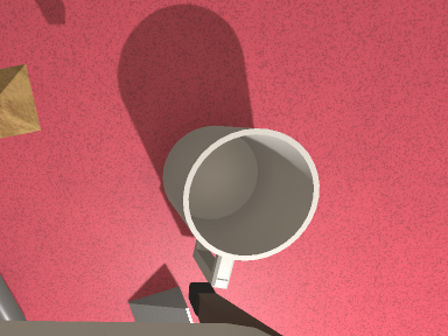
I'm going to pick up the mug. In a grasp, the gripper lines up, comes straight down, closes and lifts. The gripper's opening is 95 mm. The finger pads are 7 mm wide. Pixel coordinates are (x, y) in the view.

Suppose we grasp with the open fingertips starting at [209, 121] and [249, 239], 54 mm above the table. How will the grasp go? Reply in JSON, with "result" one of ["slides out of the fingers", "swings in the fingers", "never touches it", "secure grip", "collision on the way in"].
{"result": "secure grip"}
